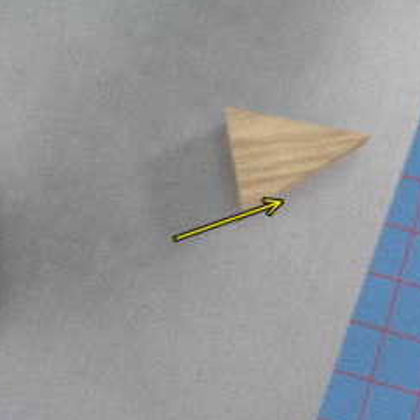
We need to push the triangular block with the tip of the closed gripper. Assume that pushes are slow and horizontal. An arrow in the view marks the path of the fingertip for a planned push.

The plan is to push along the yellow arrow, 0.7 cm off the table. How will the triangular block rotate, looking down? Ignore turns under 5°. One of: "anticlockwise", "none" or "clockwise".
anticlockwise
